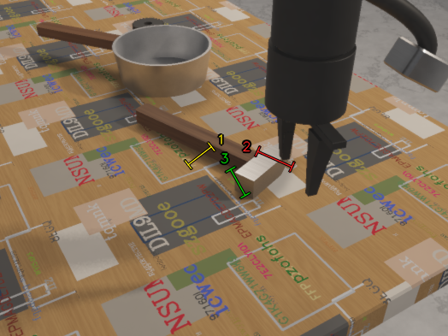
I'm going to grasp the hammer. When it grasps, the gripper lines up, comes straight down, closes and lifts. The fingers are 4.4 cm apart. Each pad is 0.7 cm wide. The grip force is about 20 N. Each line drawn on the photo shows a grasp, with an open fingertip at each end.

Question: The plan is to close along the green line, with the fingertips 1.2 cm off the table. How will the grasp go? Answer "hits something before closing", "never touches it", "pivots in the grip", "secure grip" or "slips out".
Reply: slips out
